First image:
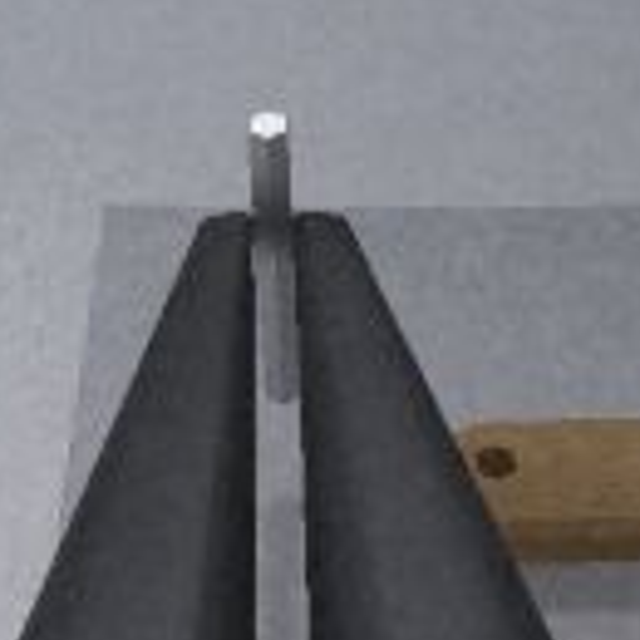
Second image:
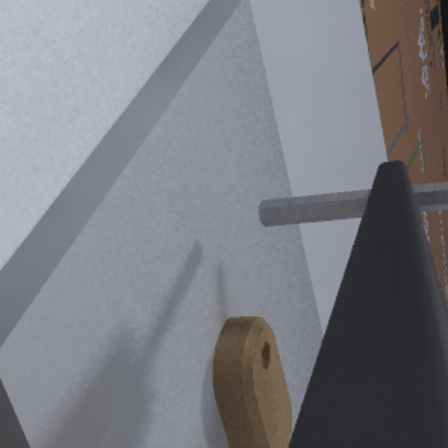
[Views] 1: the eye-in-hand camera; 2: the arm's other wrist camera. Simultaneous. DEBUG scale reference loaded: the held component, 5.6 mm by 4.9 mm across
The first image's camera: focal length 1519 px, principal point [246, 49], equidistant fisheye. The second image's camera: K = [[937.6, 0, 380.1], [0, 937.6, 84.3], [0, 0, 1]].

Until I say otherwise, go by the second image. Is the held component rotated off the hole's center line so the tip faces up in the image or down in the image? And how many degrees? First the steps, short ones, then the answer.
Tip at [261, 213]
30 mm back along its center line: [403, 199]
If it were straight, that would be at [403, 208]
The difference has a component of 9.0 px up in the image
At about 4.93 px/mm, that's 9.0 / 4.93 = 1.8 mm
Its rear end leans asin(1.8 / 30) = 3° that way, so its tip points down in the image
Answer: Down, 3°
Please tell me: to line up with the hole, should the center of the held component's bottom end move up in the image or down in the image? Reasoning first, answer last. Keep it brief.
Tip at [261, 213], hole at [266, 355]
Gap along the axis ≈ 2.2 mm
Pushed straight in, it lands at [251, 214]
Its miss has a component of 141.9 px up in the image
Scale that way ≈ 4.83 px/mm
Offset = 141.9 / 4.83 = 29.4 mm
Answer: Down
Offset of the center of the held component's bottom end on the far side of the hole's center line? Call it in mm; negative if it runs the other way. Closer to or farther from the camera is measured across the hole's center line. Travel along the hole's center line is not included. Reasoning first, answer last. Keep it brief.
The second image: tip at [261, 213], hole at [266, 355]
The first image: tip at [282, 392], hole at [496, 461]
Let g be the gap along the axis, d the offset away from the second image's camera, and s the offset downward in the second image
s ≈ -29.4 mm
In the second image it looks -1.7 mm out along the axis: 0.95 g + 0.31 d + 0.02 s = -1.7
In the first image it looks 5.0 mm out along the axis: 0.62 g + 0.69 d - 0.36 s = 5.0
Solving: g = 2.1 mm, d = -10.0 mm
Answer: -10.0
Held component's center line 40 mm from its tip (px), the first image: [270, 166]
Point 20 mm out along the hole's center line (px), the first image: [511, 364]
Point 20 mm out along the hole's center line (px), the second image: [357, 355]
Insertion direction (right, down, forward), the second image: [-0.98, 0.06, 0.19]
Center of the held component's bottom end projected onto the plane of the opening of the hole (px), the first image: [282, 402]
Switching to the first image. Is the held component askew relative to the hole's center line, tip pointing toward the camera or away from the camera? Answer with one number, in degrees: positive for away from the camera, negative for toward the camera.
-3
